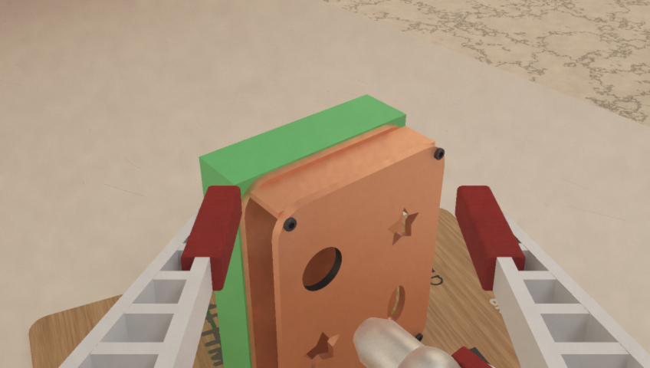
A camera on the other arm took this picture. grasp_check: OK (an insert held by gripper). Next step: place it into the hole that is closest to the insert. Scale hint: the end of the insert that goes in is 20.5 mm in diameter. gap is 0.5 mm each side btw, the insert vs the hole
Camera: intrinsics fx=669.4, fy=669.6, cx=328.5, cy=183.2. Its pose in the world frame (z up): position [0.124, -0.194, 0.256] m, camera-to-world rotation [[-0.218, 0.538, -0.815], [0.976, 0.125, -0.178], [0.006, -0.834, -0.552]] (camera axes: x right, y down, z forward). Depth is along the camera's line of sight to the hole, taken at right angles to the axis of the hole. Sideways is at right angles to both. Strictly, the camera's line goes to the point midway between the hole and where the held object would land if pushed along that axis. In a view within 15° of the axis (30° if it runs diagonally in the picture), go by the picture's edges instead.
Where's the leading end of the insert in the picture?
(365, 331)

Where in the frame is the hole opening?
(322, 269)

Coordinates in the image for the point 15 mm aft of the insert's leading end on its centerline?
(392, 353)

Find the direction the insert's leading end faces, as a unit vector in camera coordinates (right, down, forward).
[-0.66, -0.45, 0.60]

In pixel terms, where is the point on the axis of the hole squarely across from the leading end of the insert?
(370, 308)

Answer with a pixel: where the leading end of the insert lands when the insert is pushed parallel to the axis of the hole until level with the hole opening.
(318, 291)

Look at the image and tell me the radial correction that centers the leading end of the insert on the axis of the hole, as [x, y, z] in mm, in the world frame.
[-1.9, 1.5, 11.0]

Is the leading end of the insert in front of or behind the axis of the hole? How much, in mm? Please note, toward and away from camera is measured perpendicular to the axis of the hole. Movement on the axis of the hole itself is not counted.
7.6 mm behind

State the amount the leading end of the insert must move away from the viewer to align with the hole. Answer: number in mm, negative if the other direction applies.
-7.6

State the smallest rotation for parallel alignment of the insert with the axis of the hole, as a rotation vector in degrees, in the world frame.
[2, -1, -2]

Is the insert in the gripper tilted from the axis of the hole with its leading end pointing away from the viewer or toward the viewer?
Toward

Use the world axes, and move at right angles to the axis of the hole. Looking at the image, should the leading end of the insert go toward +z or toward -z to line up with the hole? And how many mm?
11.0 mm +z

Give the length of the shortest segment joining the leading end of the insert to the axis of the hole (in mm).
11.3
